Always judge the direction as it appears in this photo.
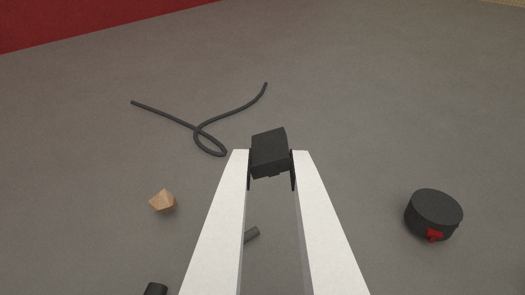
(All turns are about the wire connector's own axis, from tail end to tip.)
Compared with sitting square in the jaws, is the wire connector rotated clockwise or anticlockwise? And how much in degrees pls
20° anticlockwise

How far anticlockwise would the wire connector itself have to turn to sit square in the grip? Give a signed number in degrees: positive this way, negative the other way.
-20
